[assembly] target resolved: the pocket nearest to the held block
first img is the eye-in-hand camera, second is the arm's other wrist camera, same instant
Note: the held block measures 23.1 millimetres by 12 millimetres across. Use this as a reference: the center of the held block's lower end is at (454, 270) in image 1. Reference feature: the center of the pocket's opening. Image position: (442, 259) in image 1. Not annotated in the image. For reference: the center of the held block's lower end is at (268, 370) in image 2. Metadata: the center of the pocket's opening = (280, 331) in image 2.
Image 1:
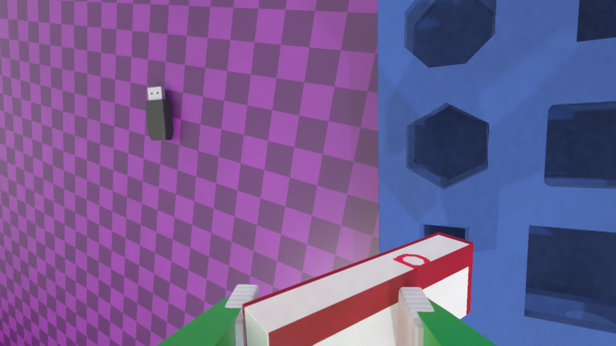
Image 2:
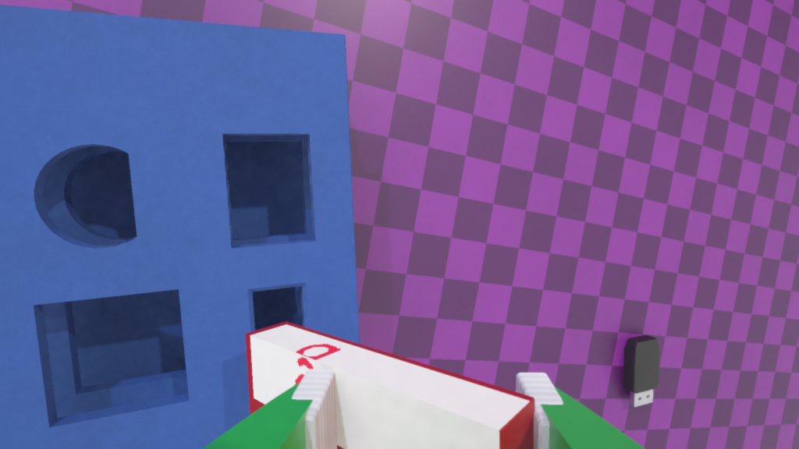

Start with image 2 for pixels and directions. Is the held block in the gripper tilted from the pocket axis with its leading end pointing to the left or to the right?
Left
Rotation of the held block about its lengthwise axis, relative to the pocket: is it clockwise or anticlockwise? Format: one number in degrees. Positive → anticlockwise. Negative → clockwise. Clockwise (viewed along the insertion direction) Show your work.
Across its leading end, its midline runs from (266, 327) to (270, 412)
Matched to the pocket, that would run from (265, 327) to (271, 411)
So it's rolled about 1° clockwise
Final answer: -1
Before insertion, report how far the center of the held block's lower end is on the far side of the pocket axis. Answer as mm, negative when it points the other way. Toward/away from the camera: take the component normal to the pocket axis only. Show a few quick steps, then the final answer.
Image 2: leading end at (268, 370), pocket at (280, 331)
Image 1: leading end at (454, 270), pocket at (442, 259)
Let g be the gap along the axis, d the offset away from image 2's camera, and s the offset to the right in image 2
s ≈ -5.2 mm
In image 2 it looks 8.7 mm out along the axis: 0.33 g + 0.94 d + 0.05 s = 8.7
In image 1 it looks 2.3 mm out along the axis: 0.38 g - 0.88 d + 0.27 s = 2.3
Solving: g = 17.6 mm, d = 3.4 mm
Final answer: 3.4
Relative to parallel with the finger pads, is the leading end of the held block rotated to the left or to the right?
Left
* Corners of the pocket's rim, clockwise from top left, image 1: (423, 225), (465, 229), (463, 295), (422, 288)
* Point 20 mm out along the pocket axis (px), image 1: (437, 282)
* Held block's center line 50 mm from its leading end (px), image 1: (333, 330)
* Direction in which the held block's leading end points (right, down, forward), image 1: [0.83, -0.12, 0.55]
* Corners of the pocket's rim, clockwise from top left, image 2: (252, 292), (302, 286), (307, 367), (258, 376)
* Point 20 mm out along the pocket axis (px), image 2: (287, 355)
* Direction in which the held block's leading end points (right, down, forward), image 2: [-0.76, -0.03, 0.65]
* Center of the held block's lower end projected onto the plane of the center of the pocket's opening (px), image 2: (265, 346)
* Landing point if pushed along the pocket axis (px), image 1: (457, 251)
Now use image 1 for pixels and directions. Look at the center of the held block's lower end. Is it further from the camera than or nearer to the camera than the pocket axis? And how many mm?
Nearer, 4.6 mm
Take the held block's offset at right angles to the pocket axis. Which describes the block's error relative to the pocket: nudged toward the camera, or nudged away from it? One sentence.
It's nudged toward the camera.
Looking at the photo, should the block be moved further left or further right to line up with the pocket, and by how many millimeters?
Further left, 4.2 mm
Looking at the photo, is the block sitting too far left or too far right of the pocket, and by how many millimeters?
Too far right, 4.2 mm
